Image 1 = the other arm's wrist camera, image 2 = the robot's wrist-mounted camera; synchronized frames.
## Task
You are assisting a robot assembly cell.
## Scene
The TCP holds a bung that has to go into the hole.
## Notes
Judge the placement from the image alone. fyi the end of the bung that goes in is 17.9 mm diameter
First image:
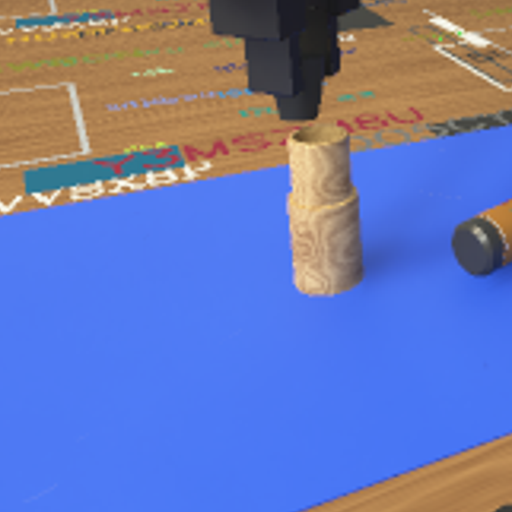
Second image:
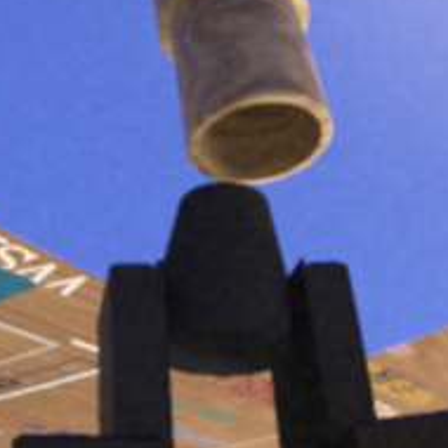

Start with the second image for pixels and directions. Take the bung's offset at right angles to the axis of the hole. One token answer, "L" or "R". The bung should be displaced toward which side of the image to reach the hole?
R
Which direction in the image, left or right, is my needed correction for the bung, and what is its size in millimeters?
Right, 6.8 mm
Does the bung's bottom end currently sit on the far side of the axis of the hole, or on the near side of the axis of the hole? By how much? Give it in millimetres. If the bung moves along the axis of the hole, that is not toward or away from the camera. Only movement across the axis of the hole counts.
7.9 mm to the far side
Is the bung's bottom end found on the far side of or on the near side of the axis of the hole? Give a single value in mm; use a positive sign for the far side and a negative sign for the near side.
7.9
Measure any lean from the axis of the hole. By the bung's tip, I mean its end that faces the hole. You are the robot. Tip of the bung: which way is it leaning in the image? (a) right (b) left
a
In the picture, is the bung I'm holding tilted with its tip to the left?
No
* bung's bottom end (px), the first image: (299, 117)
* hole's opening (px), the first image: (318, 134)
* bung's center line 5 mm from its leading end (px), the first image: (298, 104)
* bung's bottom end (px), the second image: (223, 206)
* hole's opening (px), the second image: (260, 144)
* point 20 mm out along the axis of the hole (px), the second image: (283, 271)
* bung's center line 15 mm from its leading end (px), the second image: (222, 299)
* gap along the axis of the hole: 4.3 mm
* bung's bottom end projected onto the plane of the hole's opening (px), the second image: (220, 182)
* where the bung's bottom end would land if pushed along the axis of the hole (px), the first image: (300, 128)
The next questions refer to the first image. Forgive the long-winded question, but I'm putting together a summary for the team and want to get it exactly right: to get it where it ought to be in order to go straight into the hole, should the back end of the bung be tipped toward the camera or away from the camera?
Toward
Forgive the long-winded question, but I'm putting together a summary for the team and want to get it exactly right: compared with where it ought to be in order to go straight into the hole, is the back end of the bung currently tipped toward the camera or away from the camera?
Away
